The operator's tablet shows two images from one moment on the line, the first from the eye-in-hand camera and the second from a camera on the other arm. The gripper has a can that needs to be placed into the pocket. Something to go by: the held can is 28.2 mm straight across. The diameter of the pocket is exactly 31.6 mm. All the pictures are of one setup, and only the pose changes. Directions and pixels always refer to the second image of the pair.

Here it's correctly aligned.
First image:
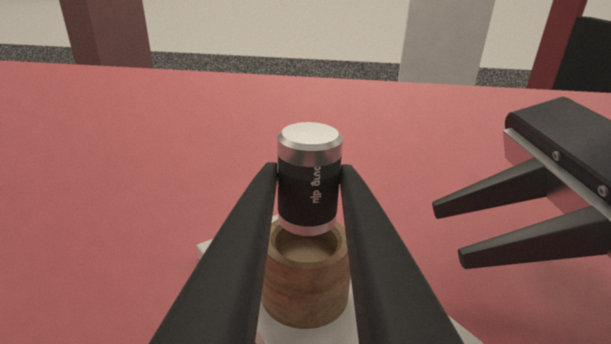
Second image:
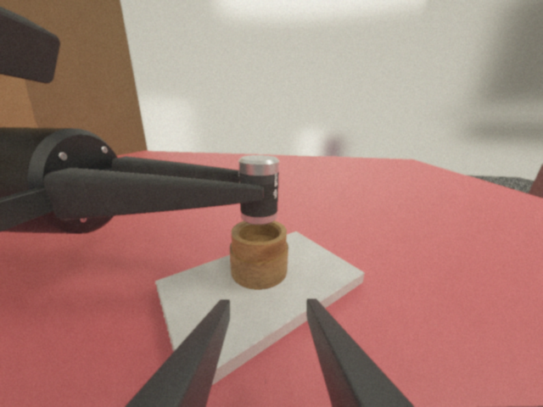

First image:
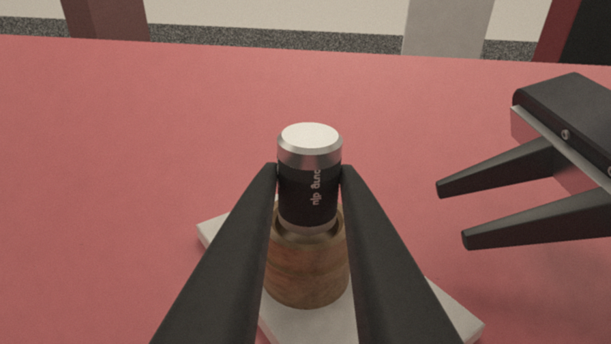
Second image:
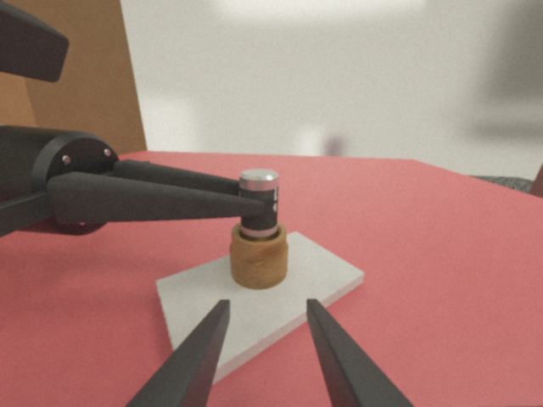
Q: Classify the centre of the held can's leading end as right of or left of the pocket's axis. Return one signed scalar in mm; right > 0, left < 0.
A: 0.0
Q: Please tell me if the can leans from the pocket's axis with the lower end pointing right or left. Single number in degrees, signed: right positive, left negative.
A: 0
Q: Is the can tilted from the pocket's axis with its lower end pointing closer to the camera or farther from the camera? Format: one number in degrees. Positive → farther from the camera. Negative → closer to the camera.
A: 0
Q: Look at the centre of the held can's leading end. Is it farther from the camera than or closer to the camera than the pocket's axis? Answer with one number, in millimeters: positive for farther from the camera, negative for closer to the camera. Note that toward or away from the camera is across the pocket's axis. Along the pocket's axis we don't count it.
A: -0.1
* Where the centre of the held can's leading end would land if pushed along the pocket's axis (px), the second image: [259, 230]
